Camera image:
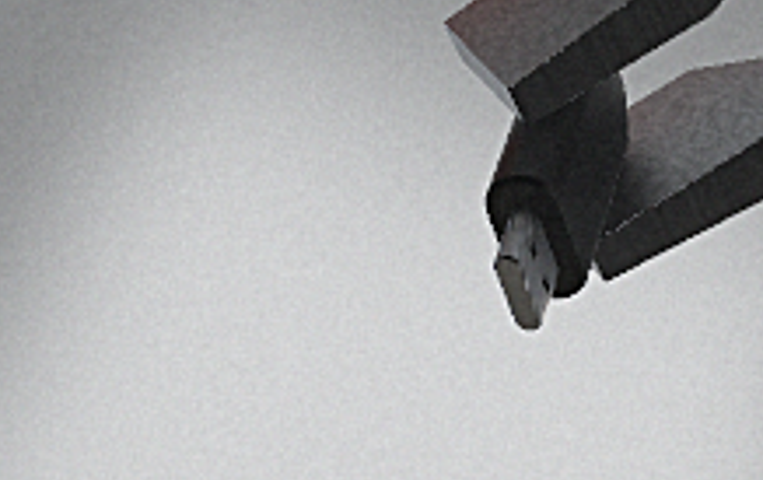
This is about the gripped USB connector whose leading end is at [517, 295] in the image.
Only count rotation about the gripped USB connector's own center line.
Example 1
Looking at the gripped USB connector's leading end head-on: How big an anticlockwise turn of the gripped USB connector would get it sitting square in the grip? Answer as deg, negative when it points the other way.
6
